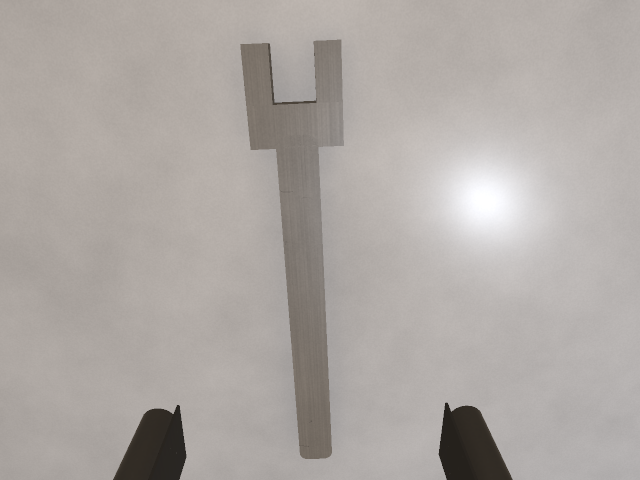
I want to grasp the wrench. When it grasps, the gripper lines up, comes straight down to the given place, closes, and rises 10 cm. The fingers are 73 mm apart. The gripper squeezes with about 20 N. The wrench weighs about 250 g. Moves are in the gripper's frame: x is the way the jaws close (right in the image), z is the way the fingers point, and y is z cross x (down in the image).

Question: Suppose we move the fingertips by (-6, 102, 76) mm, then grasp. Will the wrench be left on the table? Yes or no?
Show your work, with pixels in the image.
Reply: Open fingertips: (229, 474) and (371, 472)
Their height above the table: 5 mm
Way in: clear.
Between the pads: nothing. They close 5 mm to the side of it.
Answer: Yes
